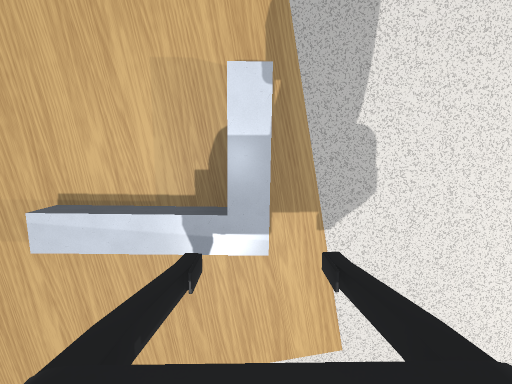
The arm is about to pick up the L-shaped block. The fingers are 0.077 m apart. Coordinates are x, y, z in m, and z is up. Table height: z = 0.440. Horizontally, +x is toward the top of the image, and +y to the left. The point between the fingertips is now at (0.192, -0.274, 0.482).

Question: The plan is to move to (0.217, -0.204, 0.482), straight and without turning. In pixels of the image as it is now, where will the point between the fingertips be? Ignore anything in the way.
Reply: (149, 222)

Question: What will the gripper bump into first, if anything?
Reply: Nothing

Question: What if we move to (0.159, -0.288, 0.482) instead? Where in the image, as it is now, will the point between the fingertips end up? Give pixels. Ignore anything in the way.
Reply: (283, 307)
